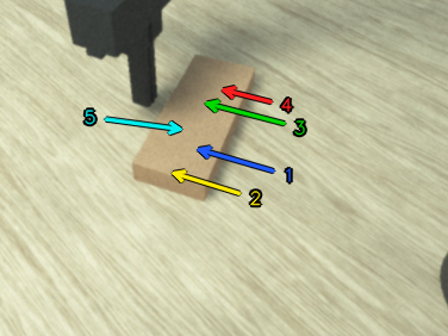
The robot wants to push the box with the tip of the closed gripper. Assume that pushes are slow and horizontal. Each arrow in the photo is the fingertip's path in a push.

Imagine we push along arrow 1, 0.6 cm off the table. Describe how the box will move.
It slides, and turns clockwise by about 20° (seen from above).
